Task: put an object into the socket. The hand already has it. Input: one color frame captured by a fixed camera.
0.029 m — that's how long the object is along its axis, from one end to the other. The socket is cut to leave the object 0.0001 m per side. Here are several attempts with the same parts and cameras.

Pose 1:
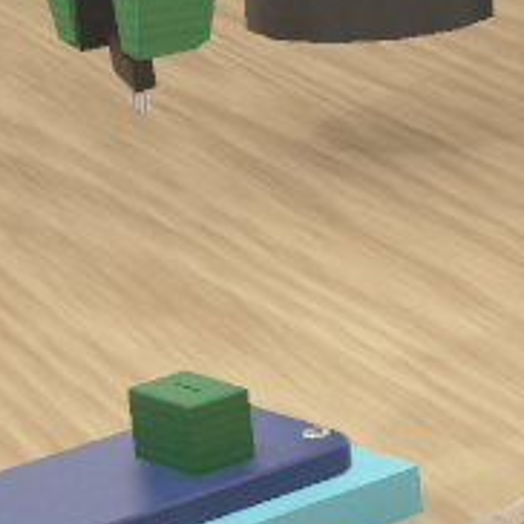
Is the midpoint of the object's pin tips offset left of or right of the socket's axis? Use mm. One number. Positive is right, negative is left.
-2.1

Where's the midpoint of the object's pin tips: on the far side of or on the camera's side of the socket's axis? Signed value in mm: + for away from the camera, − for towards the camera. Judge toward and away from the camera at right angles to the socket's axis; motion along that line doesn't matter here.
-1.9
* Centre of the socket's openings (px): [187, 387]
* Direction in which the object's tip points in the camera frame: [0.10, 0.81, 0.58]

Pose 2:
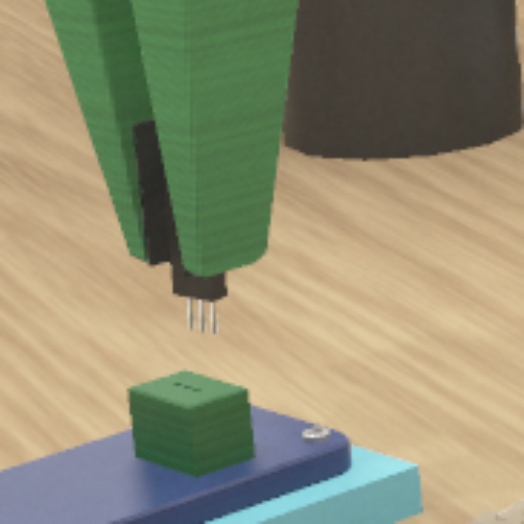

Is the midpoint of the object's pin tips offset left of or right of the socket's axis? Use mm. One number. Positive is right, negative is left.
3.6

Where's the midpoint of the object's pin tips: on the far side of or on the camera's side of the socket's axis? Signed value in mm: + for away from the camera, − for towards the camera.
8.1
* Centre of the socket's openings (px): [187, 387]
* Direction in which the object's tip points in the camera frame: [0.05, 0.94, 0.34]

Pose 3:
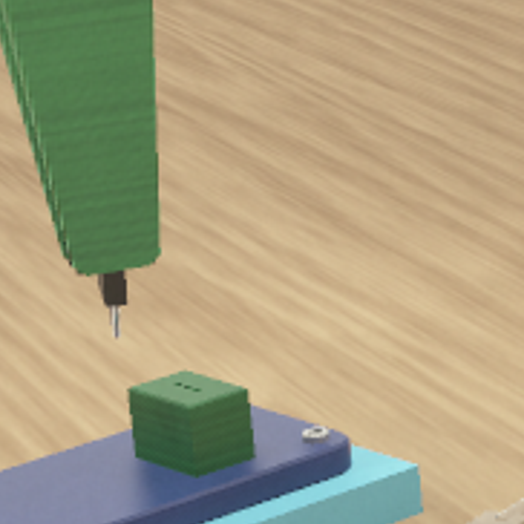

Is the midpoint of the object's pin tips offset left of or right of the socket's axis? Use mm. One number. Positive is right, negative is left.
-10.3

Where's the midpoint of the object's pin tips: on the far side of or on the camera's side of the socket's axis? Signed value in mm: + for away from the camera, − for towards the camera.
2.9
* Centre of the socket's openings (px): [187, 387]
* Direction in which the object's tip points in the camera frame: [0.01, 0.89, 0.45]

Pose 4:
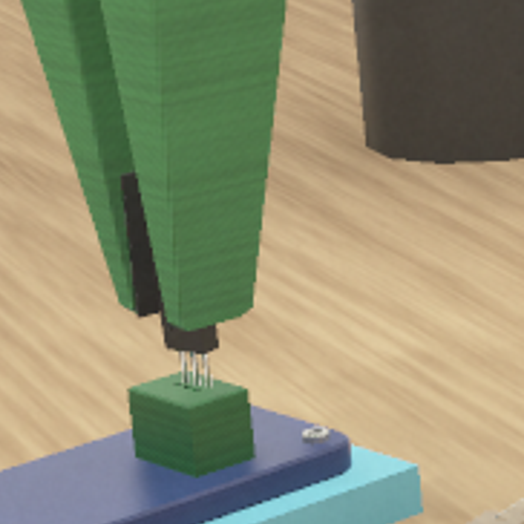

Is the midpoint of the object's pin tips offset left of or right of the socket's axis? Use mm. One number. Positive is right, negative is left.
1.8
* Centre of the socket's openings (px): [187, 387]
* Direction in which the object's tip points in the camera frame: [0.12, 0.94, 0.31]

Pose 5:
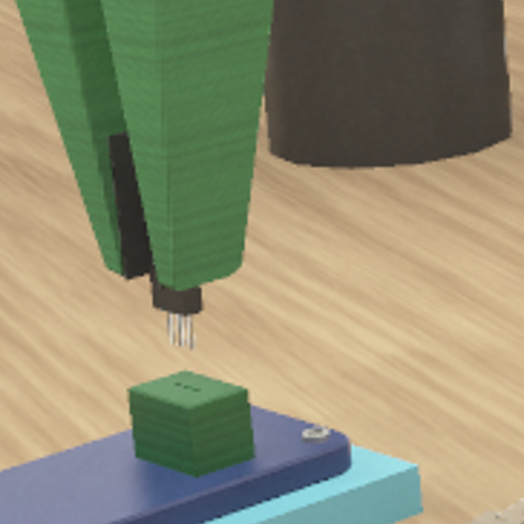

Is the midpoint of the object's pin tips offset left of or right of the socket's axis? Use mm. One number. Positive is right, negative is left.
0.0

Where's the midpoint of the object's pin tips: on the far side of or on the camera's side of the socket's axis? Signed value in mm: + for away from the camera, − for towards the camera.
0.0
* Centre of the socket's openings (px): [187, 387]
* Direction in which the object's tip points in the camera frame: [0.08, 0.95, 0.31]
